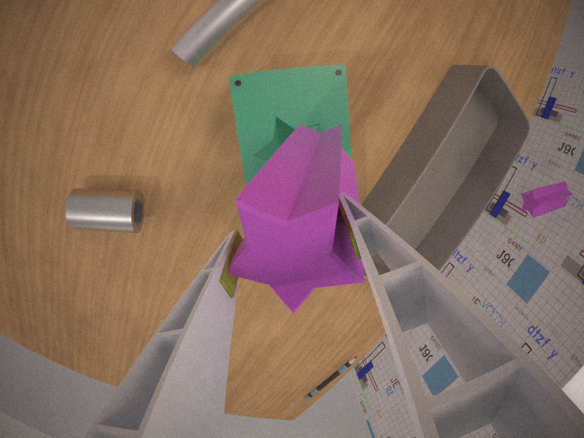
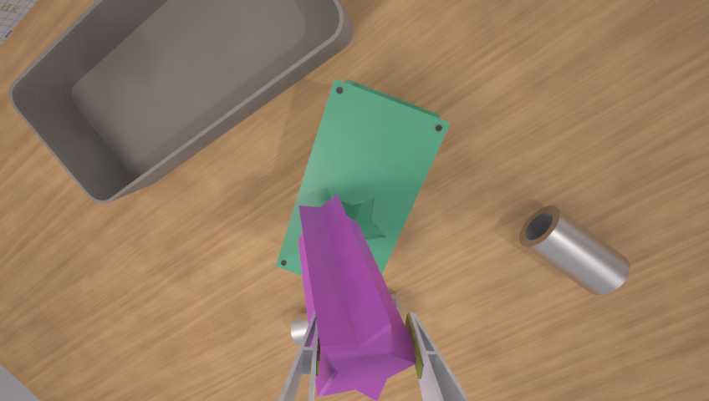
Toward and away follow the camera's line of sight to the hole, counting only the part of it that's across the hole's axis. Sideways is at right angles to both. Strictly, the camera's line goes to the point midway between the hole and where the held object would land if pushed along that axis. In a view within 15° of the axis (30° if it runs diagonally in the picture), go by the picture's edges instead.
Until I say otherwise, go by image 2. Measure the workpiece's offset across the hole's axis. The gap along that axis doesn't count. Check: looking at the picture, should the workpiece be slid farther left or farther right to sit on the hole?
Farther right
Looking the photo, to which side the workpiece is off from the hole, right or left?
Left
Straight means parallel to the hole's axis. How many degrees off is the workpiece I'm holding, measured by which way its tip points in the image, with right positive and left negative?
-20°
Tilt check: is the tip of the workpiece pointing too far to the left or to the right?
left
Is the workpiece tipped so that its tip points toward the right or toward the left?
Its tip points toward the left.
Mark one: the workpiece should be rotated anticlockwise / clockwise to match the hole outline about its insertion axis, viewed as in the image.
clockwise
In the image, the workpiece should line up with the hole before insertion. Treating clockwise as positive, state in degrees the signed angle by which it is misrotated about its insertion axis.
-15°
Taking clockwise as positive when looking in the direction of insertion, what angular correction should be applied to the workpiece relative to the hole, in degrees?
15°
